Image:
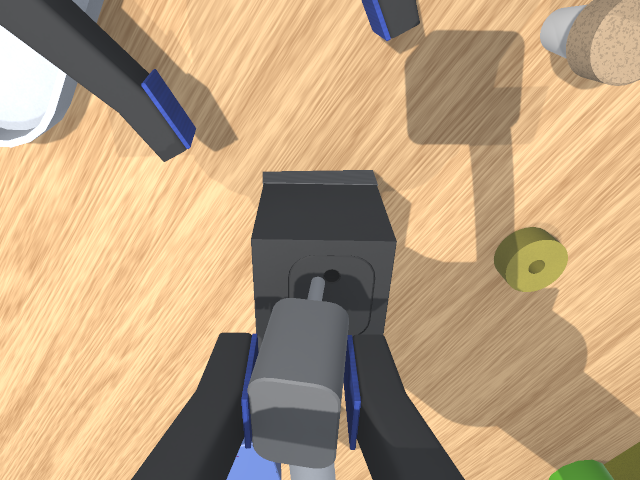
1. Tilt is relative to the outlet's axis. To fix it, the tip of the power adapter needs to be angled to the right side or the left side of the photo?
It needs to be angled to the left side.
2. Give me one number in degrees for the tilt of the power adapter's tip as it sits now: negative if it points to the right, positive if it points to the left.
-8.8°
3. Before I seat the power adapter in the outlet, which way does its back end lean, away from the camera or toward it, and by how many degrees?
Away from the camera, by 2.5 degrees.
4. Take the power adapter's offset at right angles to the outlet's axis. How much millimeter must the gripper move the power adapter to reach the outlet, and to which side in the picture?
4.4 mm to the right
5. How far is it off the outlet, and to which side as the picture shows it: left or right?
4.4 mm to the left
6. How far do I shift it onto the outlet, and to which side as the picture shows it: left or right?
4.4 mm to the right
